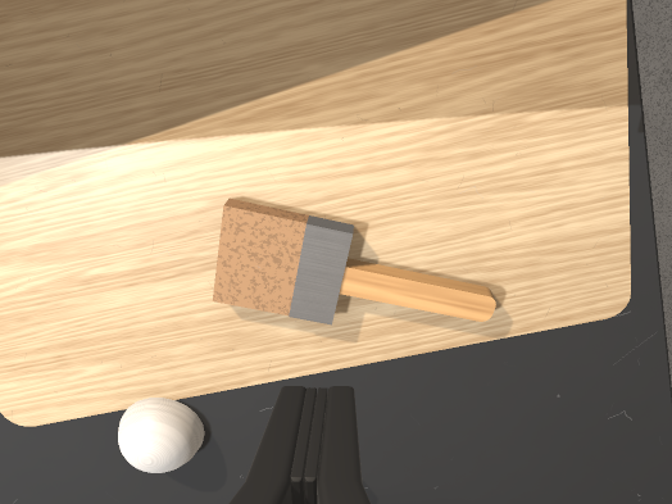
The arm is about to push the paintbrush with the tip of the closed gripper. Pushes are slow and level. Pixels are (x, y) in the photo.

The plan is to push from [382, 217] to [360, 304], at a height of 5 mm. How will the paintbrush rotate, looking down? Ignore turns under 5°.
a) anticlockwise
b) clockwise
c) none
b
